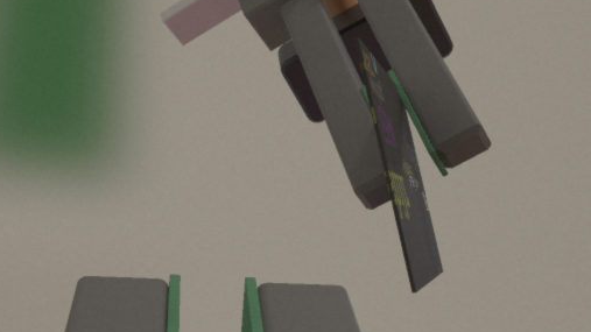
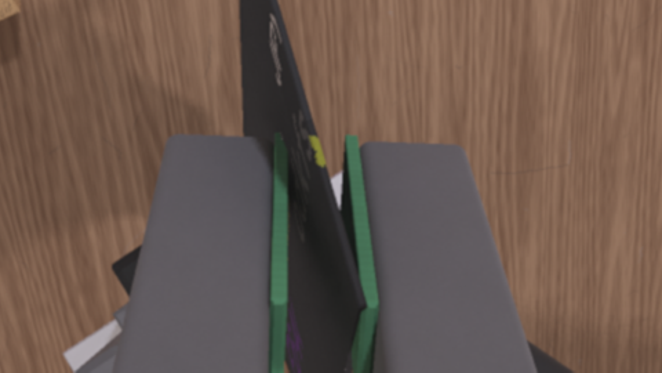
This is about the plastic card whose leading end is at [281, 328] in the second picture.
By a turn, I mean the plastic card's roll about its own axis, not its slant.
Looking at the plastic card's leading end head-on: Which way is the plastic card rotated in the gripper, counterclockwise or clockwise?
clockwise
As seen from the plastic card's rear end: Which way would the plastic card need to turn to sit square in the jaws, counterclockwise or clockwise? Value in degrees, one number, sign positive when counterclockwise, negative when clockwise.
-15
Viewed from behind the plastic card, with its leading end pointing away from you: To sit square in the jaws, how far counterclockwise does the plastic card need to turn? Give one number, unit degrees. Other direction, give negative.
-15
